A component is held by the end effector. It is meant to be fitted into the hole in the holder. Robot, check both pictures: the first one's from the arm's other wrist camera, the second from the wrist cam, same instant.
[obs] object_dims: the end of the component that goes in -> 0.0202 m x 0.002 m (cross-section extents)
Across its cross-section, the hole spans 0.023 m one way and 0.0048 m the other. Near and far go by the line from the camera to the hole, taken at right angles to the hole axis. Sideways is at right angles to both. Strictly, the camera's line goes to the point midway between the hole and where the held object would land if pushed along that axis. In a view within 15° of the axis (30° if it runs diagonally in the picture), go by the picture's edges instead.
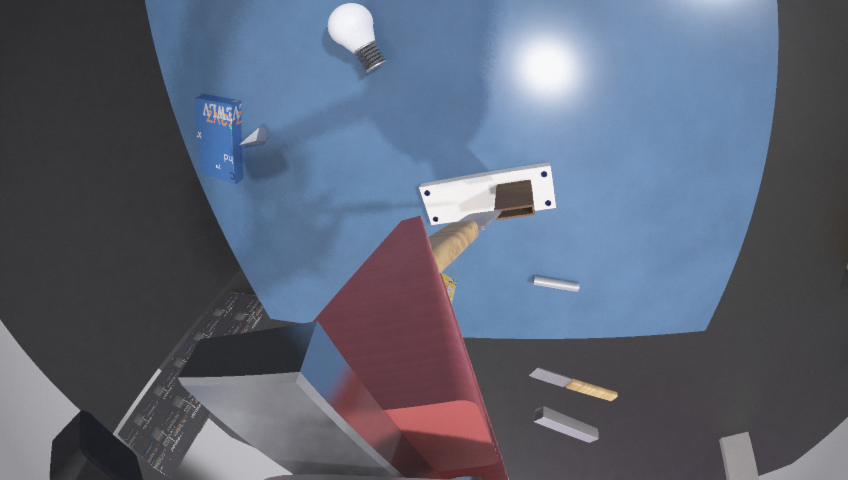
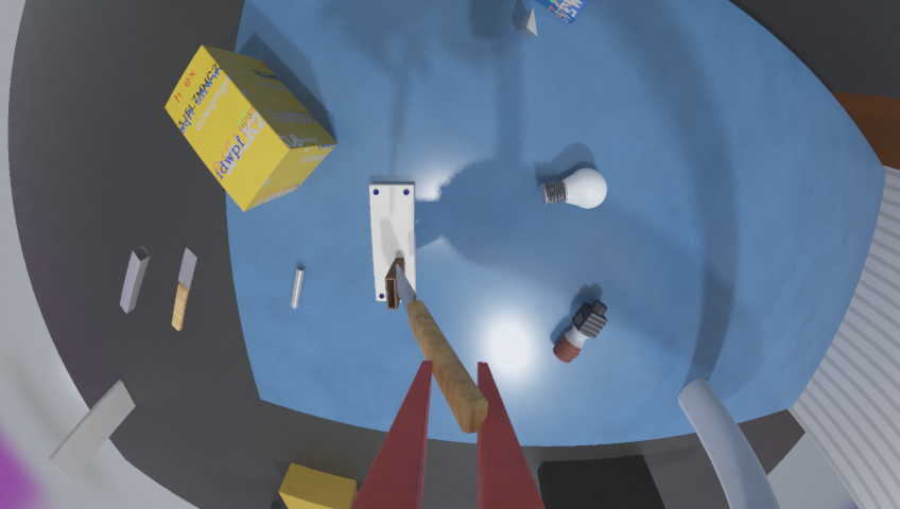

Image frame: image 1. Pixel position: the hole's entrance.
(514, 212)

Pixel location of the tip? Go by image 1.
(486, 212)

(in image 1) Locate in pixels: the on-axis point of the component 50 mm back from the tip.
(465, 228)

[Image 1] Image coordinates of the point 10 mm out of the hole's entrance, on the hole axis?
(514, 220)

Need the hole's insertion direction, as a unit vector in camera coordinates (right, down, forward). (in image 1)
[0.23, -0.56, 0.80]

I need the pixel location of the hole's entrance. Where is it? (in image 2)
(390, 294)

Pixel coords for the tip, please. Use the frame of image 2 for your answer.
(397, 277)

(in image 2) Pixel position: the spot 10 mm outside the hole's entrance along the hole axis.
(388, 300)

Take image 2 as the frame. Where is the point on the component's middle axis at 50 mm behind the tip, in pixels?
(413, 309)

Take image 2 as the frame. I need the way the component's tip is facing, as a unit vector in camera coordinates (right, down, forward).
[-0.33, -0.28, 0.90]

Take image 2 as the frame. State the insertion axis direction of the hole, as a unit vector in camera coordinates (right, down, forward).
[0.03, -0.36, 0.93]

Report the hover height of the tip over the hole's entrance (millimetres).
6 mm

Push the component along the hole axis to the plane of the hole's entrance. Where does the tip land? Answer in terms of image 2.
(398, 273)

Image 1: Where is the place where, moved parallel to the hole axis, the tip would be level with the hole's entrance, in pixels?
(487, 207)

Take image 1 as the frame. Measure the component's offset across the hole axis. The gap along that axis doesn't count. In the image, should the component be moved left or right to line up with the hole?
Right

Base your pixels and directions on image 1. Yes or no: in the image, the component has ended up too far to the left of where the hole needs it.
Yes

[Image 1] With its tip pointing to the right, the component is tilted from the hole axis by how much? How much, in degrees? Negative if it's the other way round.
+9

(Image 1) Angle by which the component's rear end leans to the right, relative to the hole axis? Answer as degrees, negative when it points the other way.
-9

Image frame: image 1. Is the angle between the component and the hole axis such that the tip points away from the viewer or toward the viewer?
away

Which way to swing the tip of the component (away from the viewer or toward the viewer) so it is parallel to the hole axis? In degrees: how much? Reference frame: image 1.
toward, 20 degrees

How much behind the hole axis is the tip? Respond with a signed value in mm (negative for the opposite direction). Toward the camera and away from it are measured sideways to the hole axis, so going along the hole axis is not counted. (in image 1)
-2

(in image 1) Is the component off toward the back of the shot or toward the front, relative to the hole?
Toward the front

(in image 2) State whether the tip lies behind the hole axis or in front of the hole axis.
in front

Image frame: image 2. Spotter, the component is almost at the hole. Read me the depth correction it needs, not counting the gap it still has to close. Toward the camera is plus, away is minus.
-18 mm
